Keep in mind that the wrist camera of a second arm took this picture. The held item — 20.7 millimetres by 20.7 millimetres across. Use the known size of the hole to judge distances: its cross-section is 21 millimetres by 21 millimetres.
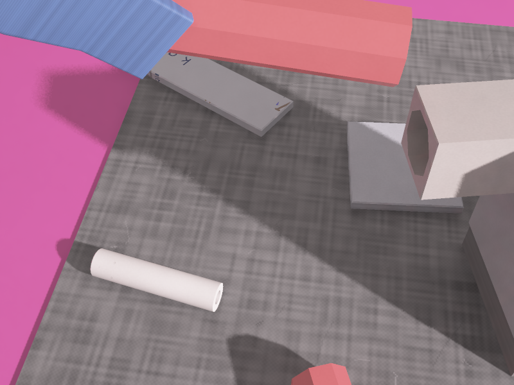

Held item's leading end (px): (402, 48)
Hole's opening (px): (417, 143)
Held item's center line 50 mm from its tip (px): (224, 21)
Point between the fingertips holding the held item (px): (158, 11)
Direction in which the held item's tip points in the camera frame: [0.99, 0.16, -0.03]
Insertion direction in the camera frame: [1.00, -0.07, 0.06]
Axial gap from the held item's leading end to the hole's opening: 12.0 mm
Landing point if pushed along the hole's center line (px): (444, 45)
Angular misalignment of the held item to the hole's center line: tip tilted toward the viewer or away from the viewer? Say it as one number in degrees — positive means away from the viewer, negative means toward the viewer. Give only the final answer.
-7
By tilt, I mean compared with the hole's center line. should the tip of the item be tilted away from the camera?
yes
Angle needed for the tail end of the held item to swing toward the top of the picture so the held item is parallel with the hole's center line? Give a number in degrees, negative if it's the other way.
-12
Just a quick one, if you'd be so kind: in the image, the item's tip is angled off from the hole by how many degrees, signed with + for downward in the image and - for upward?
+12°
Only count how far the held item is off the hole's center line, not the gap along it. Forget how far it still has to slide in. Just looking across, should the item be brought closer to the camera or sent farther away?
farther away
